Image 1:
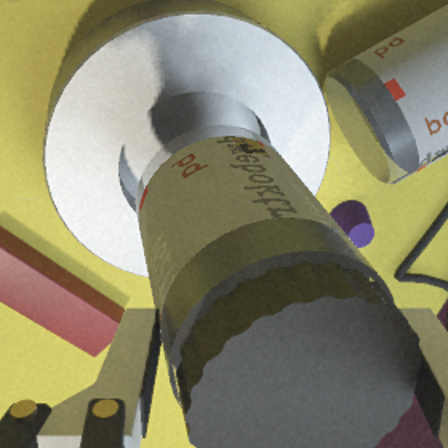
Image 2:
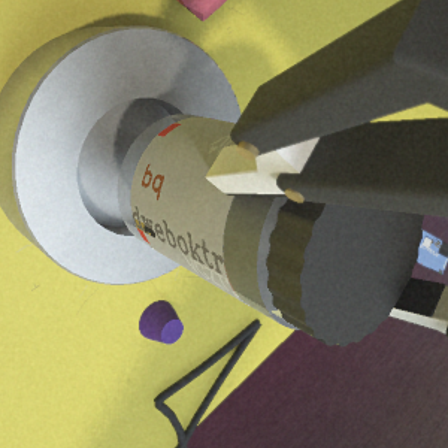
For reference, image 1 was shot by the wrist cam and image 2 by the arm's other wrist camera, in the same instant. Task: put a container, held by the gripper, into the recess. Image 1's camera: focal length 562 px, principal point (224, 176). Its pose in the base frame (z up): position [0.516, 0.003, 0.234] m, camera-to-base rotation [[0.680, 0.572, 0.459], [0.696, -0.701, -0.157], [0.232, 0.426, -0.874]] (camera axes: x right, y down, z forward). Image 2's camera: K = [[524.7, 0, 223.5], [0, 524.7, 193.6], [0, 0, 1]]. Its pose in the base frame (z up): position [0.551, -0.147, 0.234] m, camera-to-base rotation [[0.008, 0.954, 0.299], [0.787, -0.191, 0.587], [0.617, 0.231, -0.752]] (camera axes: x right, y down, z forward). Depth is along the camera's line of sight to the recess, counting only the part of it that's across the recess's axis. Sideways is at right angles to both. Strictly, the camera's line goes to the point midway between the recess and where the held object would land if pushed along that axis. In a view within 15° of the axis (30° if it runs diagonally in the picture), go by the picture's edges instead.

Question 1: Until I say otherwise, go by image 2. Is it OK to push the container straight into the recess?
Yes. It's lined up and straight, so slide it straight in.
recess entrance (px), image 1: (197, 167)
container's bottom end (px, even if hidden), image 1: (213, 196)
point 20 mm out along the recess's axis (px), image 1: (208, 189)
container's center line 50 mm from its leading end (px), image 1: (252, 278)
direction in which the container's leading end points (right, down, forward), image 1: [-0.23, -0.42, 0.88]
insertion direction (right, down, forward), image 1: [-0.23, -0.43, 0.87]
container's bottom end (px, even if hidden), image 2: (177, 182)
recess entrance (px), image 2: (144, 168)
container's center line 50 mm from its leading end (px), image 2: (260, 213)
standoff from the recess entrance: 26 mm
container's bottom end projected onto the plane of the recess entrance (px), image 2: (145, 169)
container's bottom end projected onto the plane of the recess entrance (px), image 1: (199, 167)
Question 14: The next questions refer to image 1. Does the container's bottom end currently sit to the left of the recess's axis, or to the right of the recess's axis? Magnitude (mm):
right, 1 mm
